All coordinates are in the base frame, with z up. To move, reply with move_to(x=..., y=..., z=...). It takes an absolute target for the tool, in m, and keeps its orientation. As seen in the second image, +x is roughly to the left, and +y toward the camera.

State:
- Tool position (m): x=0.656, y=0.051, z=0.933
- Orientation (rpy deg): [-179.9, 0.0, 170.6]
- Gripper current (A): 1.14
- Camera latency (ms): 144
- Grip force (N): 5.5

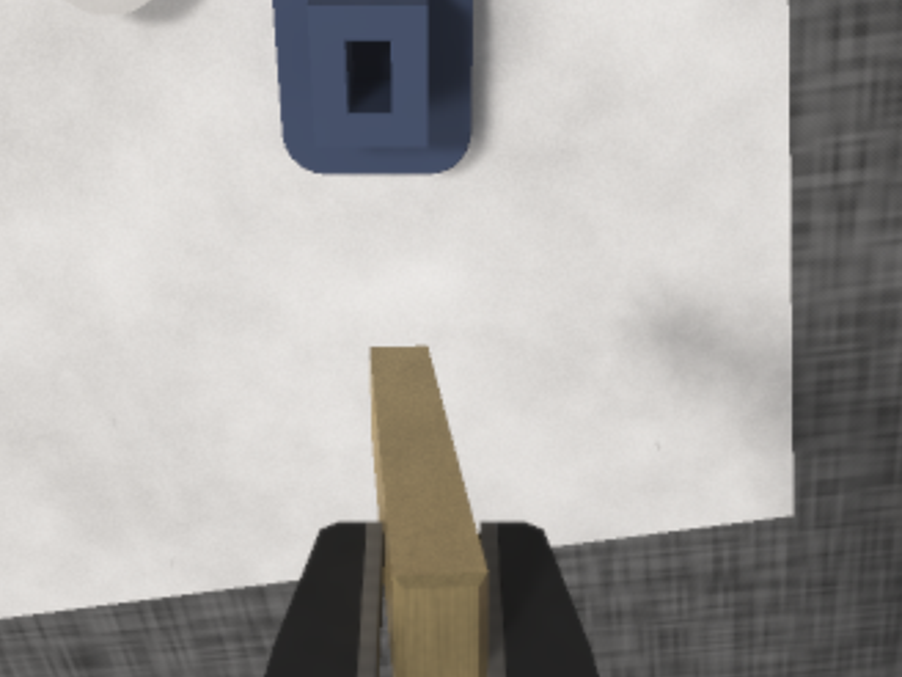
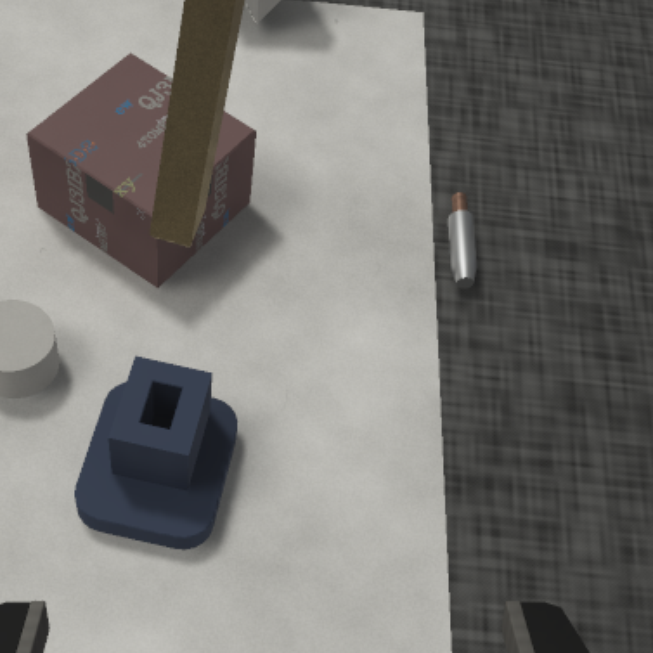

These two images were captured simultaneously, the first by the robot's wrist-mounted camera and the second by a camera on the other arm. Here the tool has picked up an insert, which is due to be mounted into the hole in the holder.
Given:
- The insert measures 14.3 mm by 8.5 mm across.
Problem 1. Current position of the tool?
x=0.656, y=0.051, z=0.933
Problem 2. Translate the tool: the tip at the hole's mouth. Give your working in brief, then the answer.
Now at x=0.656, y=0.051, z=0.933
Move by x=0.005, y=-0.015, z=-0.092
x: 0.656 + 0.005 = 0.661
y: 0.051 - 0.015 = 0.036
z: 0.933 - 0.092 = 0.841
Answer: move_to(x=0.661, y=0.036, z=0.841)
